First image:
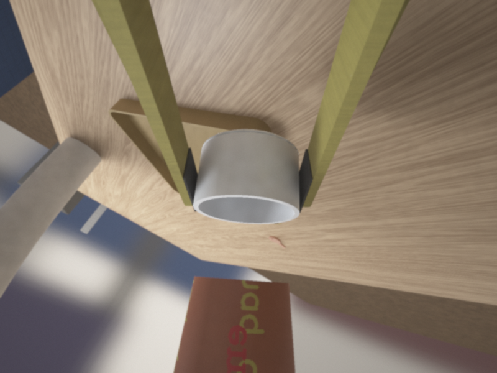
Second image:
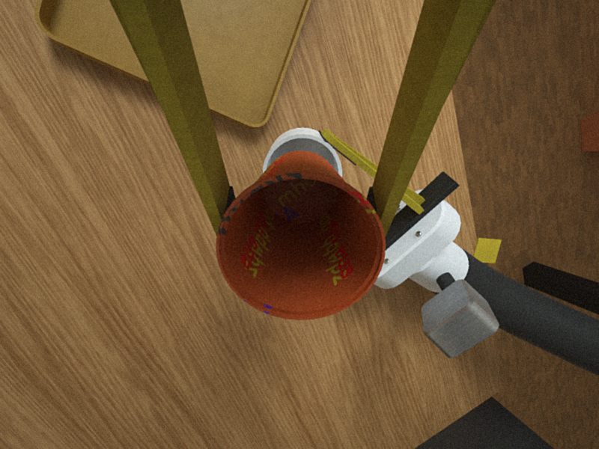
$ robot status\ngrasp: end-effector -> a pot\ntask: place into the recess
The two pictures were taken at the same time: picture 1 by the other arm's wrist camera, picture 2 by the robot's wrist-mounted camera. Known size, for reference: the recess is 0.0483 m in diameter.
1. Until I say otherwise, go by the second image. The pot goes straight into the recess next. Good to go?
Yes. It's lined up and straight, so guide it straight in.
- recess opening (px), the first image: (246, 212)
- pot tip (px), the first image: (241, 279)
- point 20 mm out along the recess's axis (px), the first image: (243, 252)
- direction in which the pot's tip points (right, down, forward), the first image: [0.07, -0.93, 0.36]
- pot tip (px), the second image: (300, 189)
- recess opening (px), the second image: (302, 175)
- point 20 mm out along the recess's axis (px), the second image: (302, 184)
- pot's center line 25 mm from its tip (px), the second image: (300, 205)
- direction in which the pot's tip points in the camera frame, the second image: [0.00, -0.42, 0.91]
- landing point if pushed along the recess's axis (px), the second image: (300, 174)
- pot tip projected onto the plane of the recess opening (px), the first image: (246, 212)
